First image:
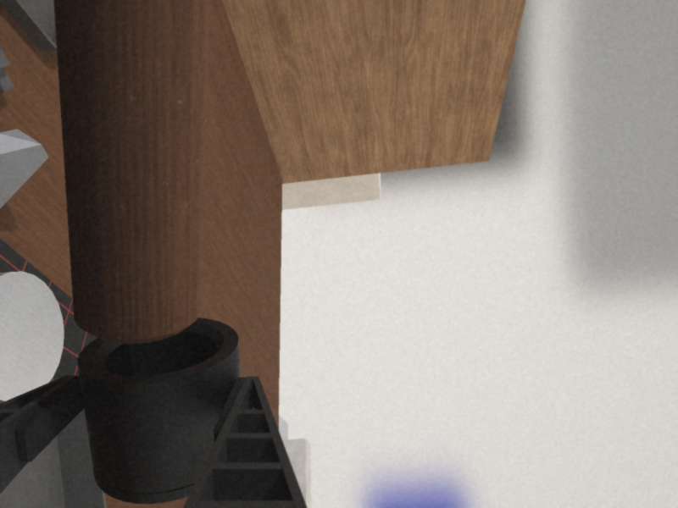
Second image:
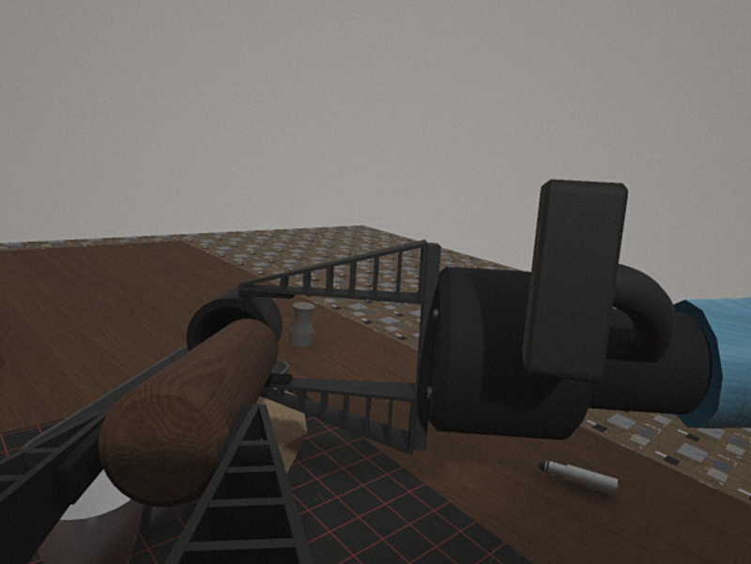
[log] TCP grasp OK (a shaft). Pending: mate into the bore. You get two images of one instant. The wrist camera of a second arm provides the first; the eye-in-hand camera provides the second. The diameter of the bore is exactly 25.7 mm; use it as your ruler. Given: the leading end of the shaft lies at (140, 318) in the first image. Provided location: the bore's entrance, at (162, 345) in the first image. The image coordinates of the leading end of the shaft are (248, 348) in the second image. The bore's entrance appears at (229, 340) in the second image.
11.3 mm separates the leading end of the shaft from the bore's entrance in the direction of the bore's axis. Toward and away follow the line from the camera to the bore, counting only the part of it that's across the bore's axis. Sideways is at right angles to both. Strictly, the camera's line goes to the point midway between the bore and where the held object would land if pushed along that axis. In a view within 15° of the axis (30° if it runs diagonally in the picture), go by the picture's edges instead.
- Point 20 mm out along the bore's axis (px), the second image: (216, 353)
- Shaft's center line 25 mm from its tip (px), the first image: (138, 207)
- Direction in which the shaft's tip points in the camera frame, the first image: [-0.12, 0.94, 0.32]
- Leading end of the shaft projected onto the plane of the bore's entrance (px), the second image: (253, 341)
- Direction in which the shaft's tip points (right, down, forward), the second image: [-0.09, -0.04, 0.99]
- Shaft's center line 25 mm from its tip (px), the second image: (238, 360)
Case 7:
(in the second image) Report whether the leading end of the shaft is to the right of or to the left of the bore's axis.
Right
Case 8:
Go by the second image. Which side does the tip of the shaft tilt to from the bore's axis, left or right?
Left
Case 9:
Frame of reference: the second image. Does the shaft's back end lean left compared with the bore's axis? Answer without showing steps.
No
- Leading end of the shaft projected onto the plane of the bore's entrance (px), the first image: (145, 366)
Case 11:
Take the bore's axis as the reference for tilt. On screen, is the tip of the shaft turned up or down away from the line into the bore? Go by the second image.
down
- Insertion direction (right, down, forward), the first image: [0.00, 0.97, 0.25]
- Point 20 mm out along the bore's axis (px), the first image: (154, 266)
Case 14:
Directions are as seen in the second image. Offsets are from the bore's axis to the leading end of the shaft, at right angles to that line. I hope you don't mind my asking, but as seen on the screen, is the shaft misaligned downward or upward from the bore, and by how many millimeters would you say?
Downward, 0.7 mm
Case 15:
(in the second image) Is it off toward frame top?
No
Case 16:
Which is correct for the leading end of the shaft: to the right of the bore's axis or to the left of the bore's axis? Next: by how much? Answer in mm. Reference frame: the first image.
4.0 mm left
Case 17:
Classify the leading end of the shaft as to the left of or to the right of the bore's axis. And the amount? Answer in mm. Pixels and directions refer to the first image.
4.0 mm left
